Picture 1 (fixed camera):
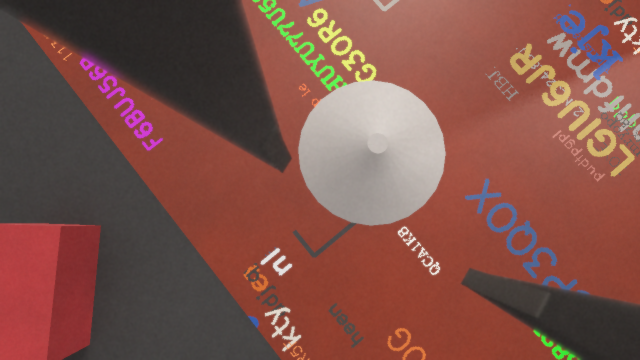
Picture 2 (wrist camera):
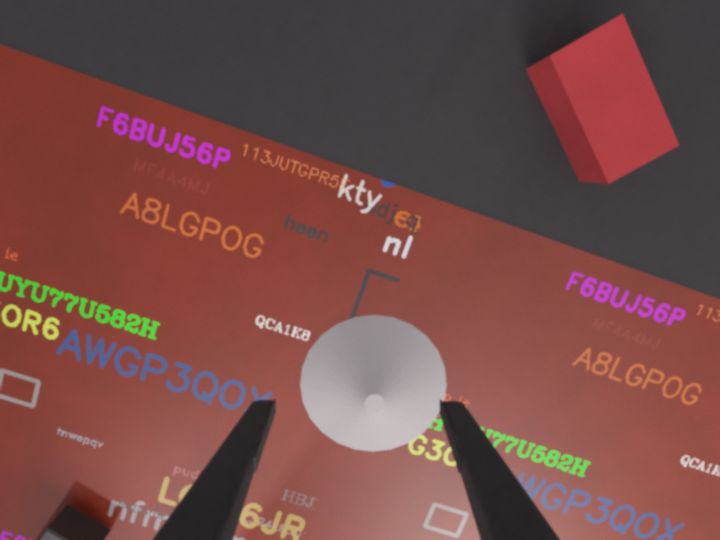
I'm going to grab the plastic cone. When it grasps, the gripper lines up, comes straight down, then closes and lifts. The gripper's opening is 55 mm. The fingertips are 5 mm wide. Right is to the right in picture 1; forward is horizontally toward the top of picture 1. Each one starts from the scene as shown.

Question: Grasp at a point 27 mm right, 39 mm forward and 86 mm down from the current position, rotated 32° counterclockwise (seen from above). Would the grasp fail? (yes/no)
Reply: yes

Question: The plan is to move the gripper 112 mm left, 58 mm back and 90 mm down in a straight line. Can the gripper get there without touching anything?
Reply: No.

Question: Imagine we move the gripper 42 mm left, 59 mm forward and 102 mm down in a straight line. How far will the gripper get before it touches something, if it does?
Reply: About 109 mm

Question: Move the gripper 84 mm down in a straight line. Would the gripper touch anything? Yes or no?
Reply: No

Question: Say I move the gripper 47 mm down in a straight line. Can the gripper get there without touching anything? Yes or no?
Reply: Yes

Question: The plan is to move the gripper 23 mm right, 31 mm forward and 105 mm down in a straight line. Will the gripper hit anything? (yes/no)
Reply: yes
